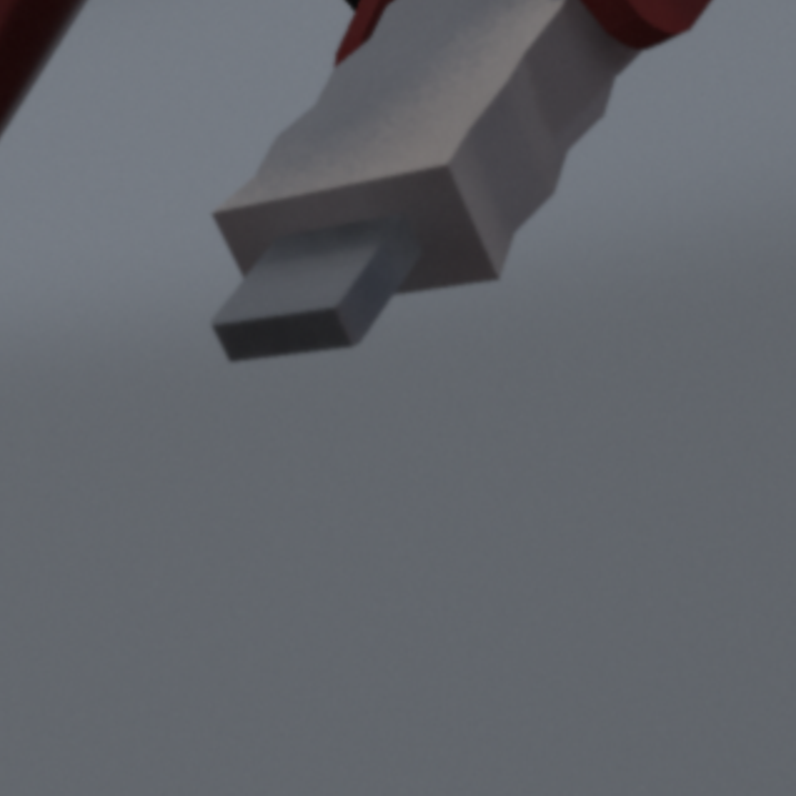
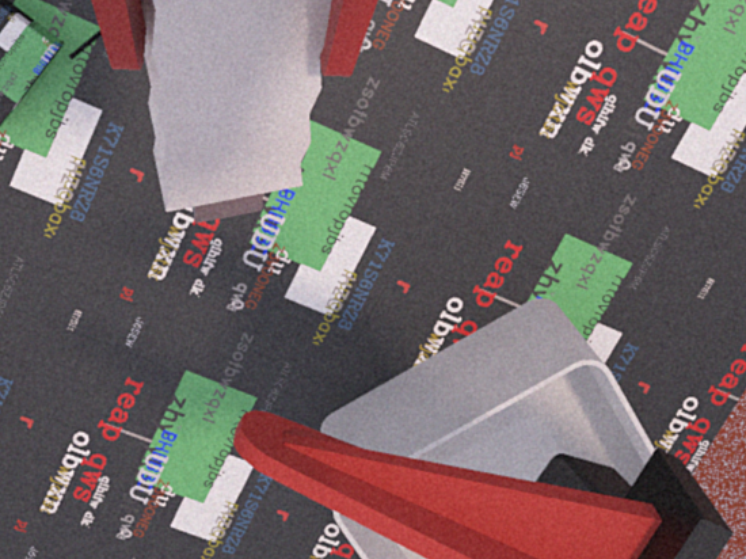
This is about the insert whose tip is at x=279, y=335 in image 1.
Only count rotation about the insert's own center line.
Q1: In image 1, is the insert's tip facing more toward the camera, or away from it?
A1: Toward

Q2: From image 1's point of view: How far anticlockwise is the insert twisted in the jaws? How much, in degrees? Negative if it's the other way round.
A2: -14

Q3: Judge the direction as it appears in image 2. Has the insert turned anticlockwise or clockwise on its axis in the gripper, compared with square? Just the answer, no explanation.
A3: Anticlockwise

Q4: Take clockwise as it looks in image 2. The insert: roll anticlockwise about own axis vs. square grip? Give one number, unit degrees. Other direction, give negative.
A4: 14

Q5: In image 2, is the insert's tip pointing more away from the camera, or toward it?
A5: Away

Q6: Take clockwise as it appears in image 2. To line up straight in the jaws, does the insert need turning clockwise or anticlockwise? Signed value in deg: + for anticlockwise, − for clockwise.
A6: -14
